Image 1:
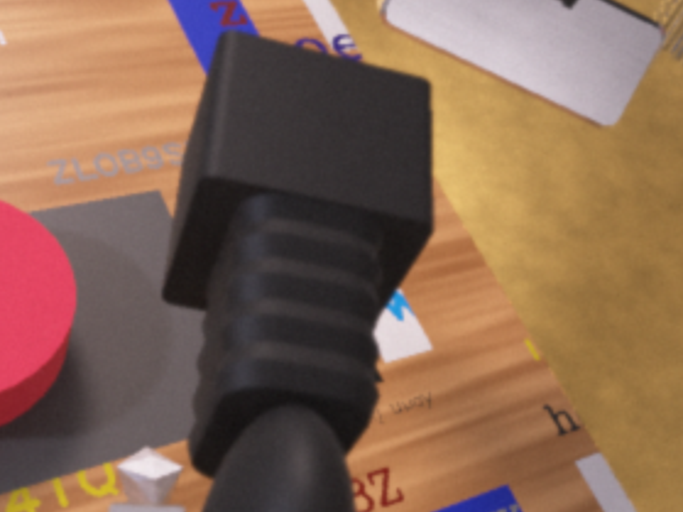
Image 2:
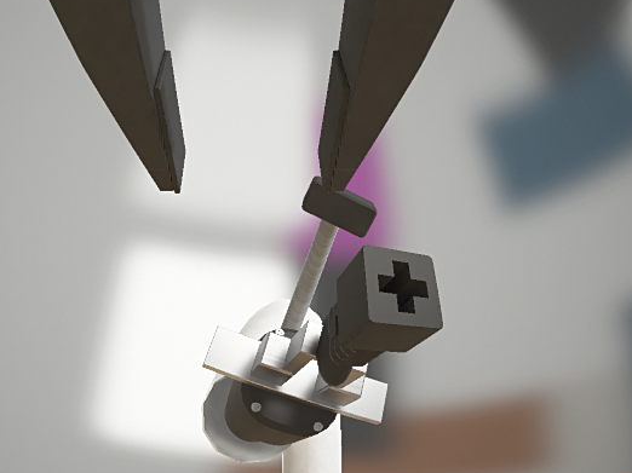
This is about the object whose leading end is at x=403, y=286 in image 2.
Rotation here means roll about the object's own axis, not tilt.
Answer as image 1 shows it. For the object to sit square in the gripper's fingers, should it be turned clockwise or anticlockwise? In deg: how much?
Anticlockwise, 14°

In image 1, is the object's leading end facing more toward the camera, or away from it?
Away

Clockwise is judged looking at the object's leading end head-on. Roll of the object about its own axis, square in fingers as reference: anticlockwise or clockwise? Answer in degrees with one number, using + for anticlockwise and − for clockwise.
14

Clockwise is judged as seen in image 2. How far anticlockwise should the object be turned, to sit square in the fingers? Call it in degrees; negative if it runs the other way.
-14
